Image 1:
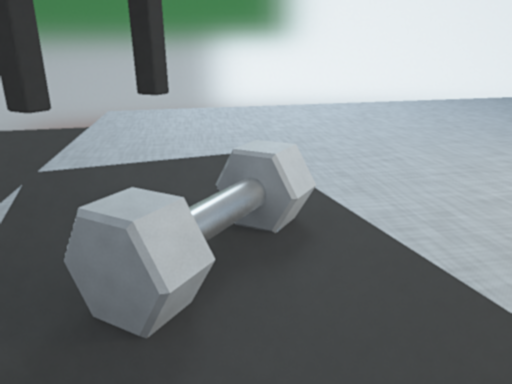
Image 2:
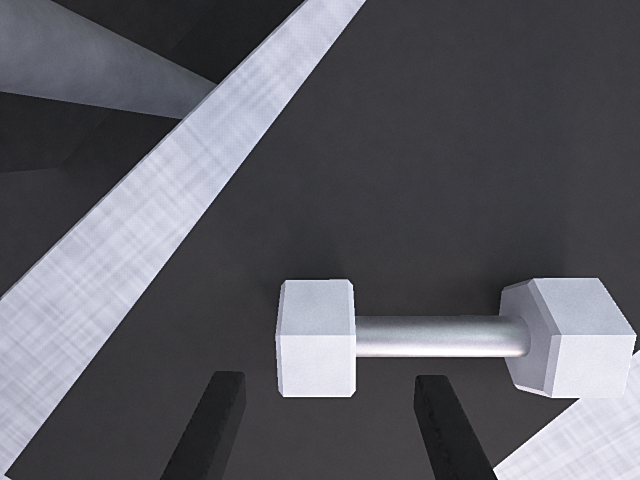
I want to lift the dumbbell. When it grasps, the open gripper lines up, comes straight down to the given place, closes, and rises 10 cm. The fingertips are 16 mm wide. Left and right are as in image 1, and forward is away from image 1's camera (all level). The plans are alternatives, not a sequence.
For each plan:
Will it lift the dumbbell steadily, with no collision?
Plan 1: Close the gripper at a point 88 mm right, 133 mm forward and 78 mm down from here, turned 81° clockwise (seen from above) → No.
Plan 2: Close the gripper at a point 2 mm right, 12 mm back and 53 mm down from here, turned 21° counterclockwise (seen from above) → No.
